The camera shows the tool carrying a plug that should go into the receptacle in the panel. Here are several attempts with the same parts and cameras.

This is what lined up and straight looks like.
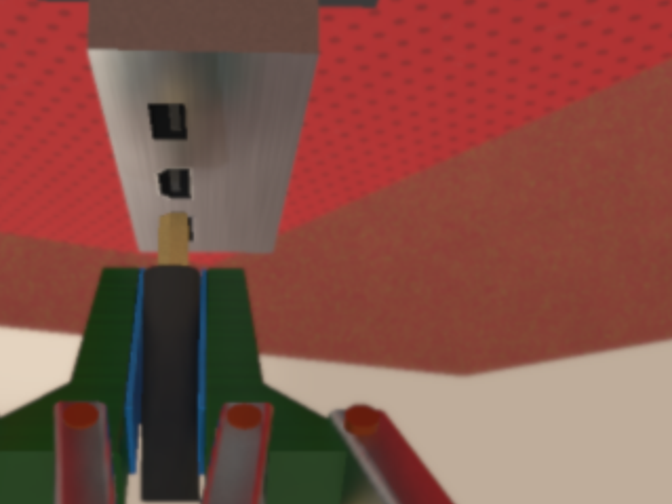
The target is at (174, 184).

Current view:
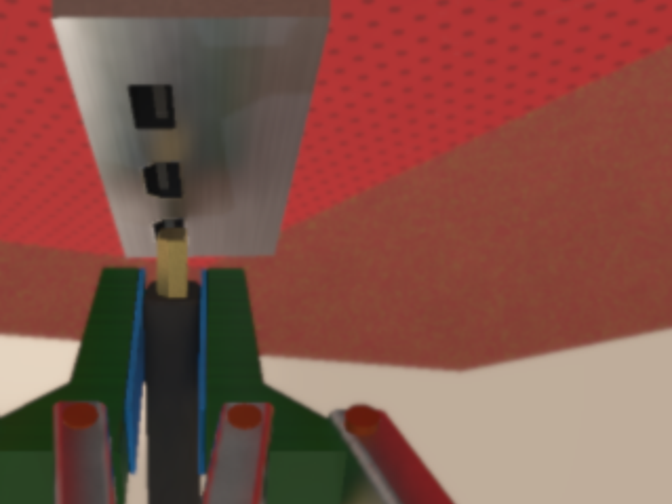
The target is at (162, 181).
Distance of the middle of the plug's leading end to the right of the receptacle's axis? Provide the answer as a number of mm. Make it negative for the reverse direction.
1.3
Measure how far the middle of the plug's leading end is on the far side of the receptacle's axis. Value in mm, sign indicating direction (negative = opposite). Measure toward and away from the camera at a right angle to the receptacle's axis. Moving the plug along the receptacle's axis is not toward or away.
14.3
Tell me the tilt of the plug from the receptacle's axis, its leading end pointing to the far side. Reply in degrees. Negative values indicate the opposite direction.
-25
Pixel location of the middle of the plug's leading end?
(172, 233)
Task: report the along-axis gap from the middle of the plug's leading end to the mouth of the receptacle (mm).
3.3 mm

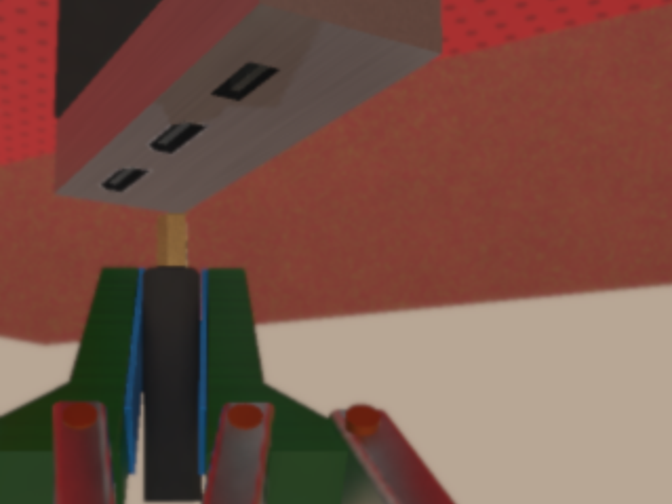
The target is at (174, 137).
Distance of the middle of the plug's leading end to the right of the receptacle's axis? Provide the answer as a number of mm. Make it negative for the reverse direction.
-0.1
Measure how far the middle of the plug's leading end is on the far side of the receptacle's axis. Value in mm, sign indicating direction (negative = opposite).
0.2
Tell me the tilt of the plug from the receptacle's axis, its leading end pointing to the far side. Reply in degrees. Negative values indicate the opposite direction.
1
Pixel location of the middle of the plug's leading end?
(172, 225)
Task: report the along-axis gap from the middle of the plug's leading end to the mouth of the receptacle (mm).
14.7 mm

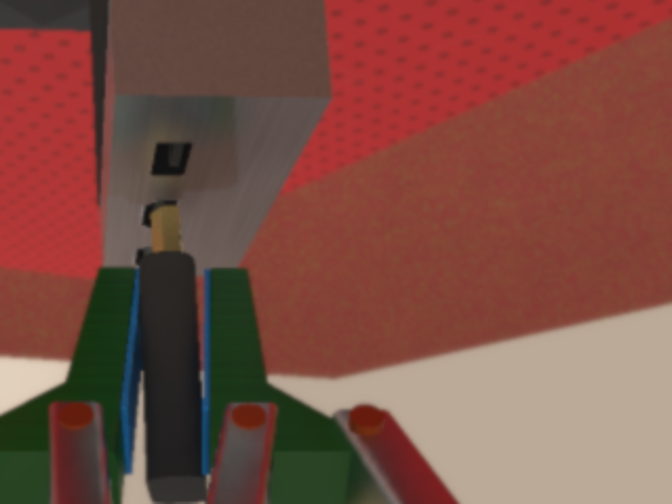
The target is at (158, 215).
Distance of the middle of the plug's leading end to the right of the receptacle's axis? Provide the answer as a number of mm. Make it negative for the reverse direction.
1.3
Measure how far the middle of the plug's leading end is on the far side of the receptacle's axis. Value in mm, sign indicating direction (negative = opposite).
-3.3
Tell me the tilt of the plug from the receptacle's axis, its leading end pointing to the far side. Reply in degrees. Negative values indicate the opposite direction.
10
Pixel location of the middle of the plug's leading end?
(166, 226)
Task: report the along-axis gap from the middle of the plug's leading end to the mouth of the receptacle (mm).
3.0 mm

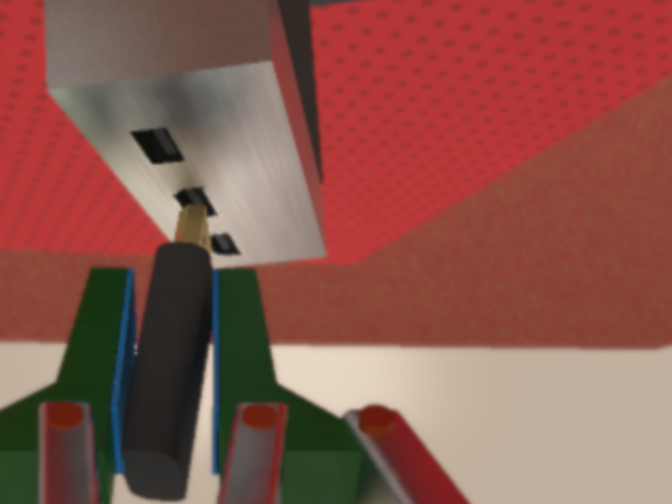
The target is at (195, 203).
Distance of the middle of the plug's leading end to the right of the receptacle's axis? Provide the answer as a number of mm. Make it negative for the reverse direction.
-0.1
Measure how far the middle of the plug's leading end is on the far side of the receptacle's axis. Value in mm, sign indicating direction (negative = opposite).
2.7
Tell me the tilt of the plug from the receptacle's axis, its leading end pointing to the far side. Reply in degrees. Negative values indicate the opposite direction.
18
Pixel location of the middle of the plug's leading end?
(195, 229)
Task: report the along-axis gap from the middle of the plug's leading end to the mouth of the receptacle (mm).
3.5 mm

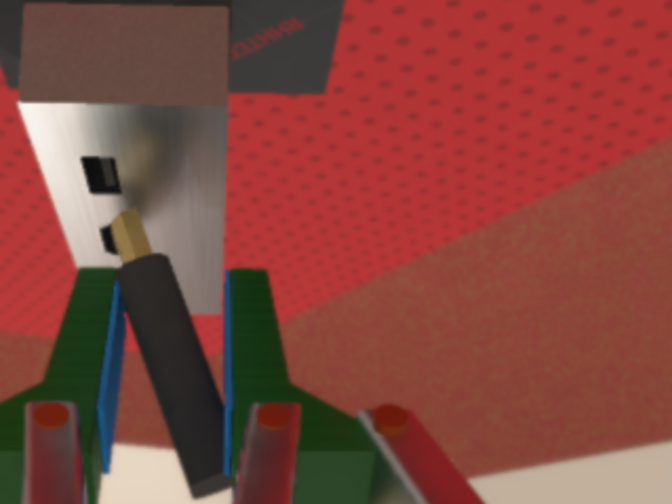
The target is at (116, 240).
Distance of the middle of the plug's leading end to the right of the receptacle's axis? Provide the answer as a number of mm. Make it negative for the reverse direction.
1.5
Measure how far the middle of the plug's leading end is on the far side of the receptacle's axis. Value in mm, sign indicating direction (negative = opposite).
-11.2
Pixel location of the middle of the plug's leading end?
(126, 229)
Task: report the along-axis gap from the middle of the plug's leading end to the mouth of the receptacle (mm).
2.6 mm

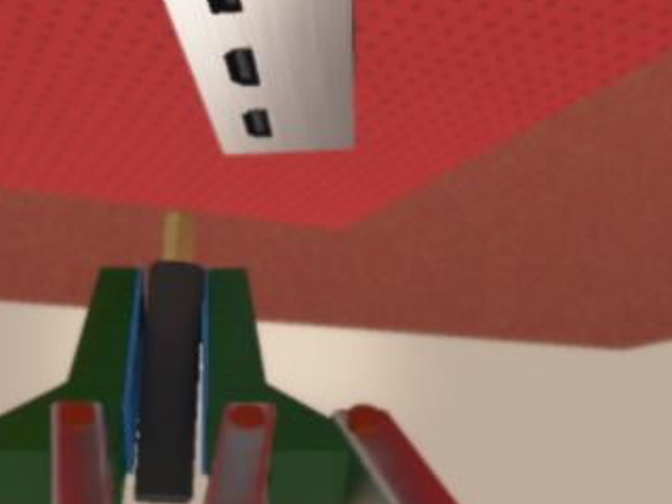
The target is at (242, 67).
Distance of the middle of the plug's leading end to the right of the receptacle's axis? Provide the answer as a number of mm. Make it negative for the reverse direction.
-10.3
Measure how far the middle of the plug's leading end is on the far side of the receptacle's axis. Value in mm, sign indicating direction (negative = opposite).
-2.5
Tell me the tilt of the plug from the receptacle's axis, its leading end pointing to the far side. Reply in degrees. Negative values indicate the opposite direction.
4
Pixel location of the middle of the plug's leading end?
(179, 225)
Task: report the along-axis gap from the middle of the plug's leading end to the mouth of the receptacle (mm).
28.3 mm

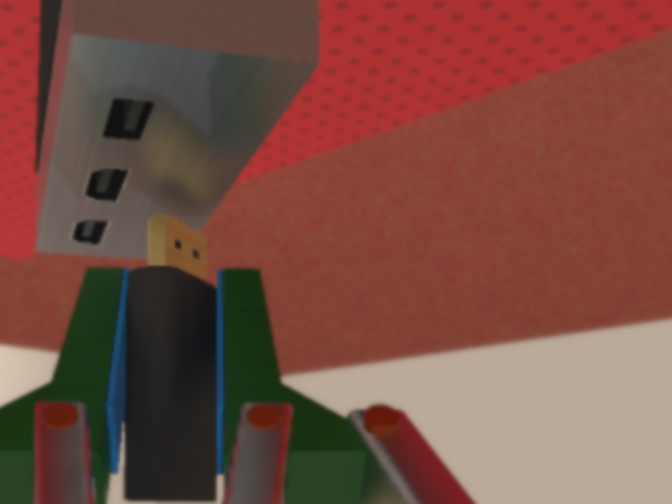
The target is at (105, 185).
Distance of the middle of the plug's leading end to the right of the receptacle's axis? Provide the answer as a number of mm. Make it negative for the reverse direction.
10.9
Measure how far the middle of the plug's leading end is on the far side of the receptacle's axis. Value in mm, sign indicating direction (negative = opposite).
10.0
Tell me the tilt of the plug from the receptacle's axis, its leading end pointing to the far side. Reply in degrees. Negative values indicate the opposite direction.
0
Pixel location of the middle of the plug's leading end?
(174, 225)
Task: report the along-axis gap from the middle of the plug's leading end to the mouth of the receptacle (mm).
2.8 mm
